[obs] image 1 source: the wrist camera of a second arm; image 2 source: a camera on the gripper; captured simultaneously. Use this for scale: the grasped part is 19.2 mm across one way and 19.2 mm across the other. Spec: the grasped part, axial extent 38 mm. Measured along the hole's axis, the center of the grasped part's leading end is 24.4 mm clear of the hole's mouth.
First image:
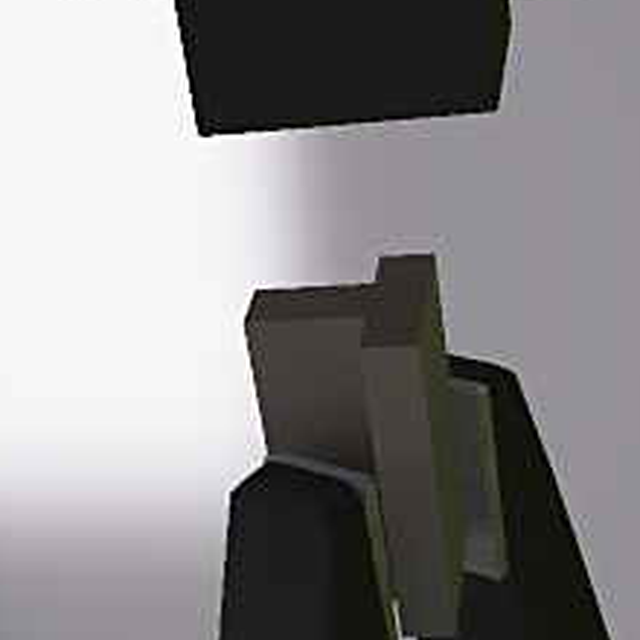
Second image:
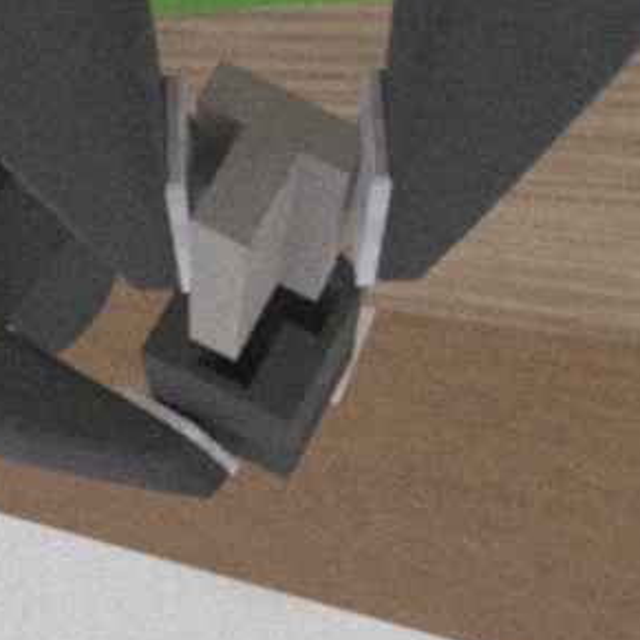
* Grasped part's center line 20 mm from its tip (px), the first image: (360, 457)
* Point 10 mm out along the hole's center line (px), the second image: (251, 290)
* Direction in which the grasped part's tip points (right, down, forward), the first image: [-0.15, -0.87, -0.47]
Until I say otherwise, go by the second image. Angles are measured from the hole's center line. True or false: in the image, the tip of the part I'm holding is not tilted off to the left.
False
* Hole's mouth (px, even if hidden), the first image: (364, 80)
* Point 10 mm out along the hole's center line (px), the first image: (377, 176)
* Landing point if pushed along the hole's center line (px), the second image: (248, 356)
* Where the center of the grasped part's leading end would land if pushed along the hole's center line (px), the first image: (304, 78)
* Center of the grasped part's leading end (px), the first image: (336, 301)
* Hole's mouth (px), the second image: (252, 317)
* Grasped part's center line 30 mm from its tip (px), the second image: (255, 194)
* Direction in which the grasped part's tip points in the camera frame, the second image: [-0.08, 0.22, 0.97]
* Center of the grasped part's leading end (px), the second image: (243, 291)
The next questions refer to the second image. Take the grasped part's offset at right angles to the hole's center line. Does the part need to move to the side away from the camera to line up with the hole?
Yes
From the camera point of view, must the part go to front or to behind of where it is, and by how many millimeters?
To behind, 6.8 mm
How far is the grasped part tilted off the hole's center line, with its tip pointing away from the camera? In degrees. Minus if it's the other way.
3
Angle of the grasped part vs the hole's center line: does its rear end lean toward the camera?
Yes
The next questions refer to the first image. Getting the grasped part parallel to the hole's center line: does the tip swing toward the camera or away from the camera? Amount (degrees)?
Away, 5°
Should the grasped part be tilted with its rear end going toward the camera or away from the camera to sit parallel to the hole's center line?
Toward
